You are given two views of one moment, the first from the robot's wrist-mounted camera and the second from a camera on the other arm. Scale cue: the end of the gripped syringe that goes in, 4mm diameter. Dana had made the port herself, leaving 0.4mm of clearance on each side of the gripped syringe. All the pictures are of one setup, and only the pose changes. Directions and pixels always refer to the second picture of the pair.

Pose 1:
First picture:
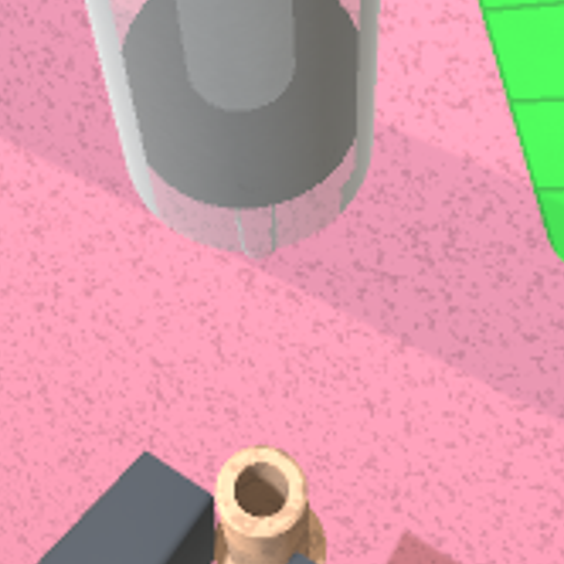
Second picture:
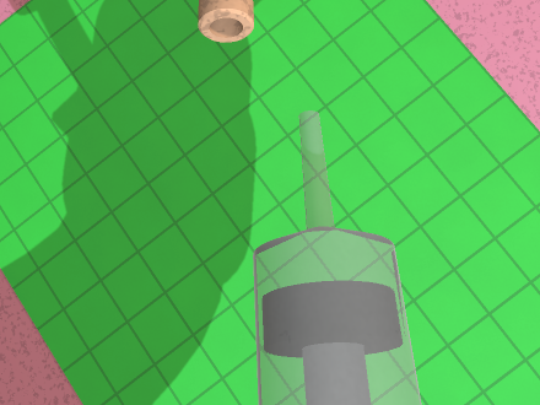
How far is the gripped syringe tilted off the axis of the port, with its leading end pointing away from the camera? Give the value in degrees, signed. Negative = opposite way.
0
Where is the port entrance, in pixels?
(226, 28)
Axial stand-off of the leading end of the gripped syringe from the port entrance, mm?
6 mm

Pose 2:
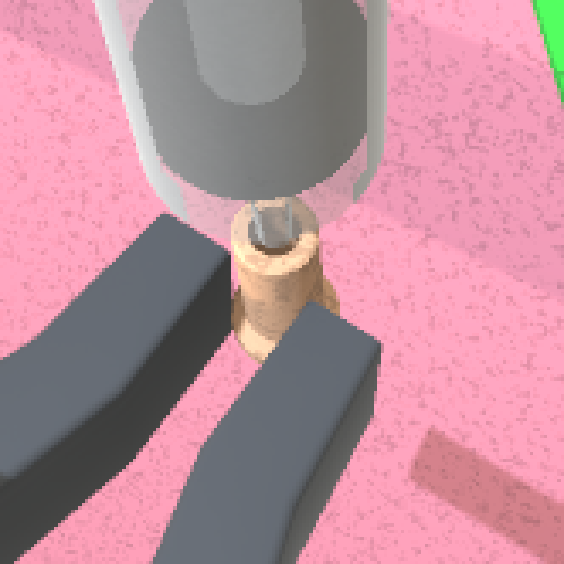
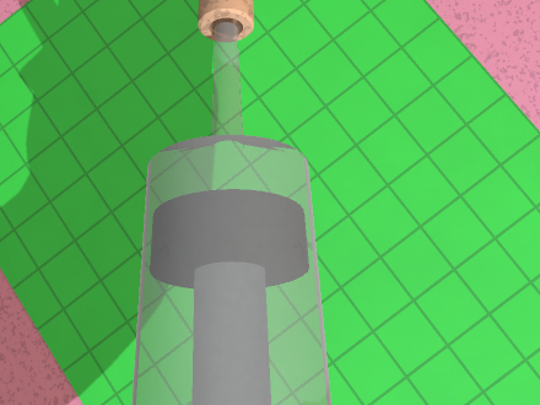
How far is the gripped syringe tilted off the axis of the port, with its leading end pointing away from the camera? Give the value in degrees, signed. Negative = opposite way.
0
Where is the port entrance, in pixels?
(226, 28)
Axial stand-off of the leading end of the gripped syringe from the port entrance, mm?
0 mm

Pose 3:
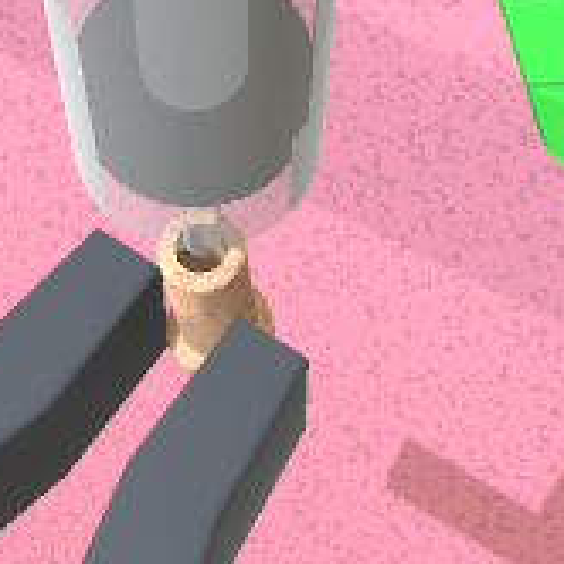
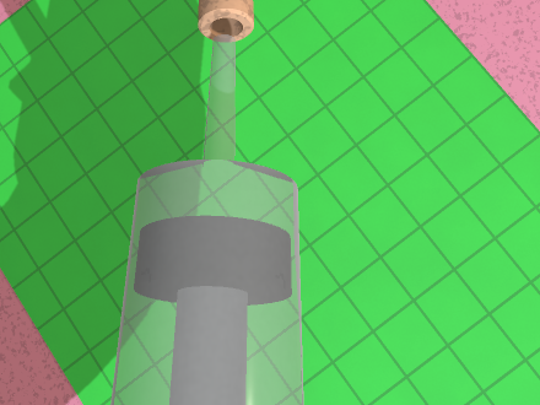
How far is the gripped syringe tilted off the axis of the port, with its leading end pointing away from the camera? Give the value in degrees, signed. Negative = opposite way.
-3
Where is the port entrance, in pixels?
(226, 28)
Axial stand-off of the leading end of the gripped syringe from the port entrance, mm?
2 mm
